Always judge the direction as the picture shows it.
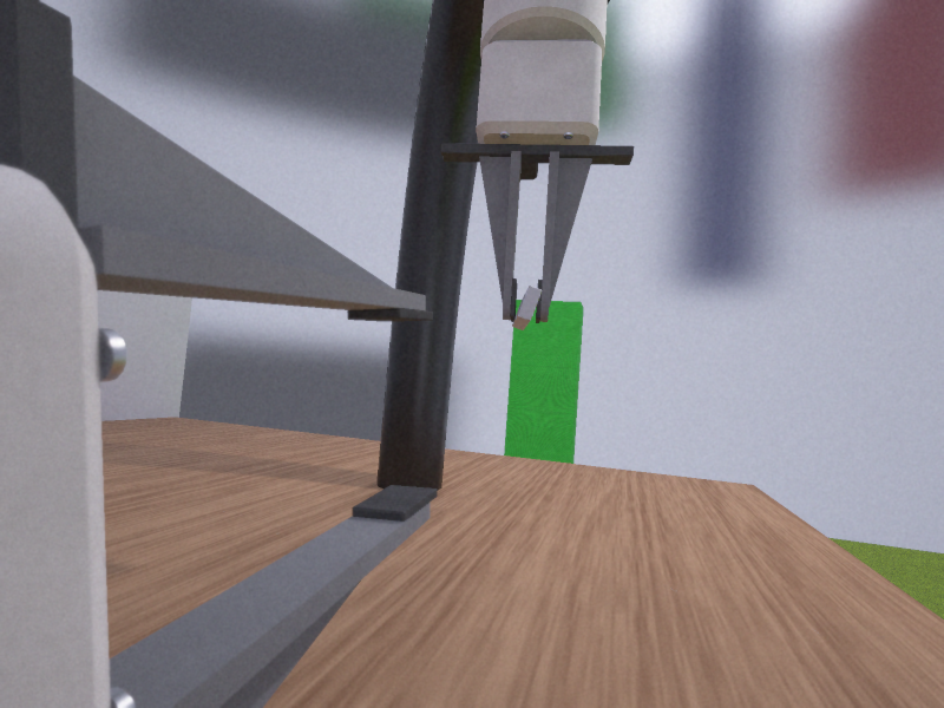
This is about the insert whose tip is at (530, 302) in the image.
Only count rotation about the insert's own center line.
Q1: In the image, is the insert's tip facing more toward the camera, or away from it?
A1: toward

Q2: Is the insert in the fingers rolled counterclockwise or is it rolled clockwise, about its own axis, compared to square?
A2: clockwise

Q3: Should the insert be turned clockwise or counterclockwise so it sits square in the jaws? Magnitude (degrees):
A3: counterclockwise, 17°
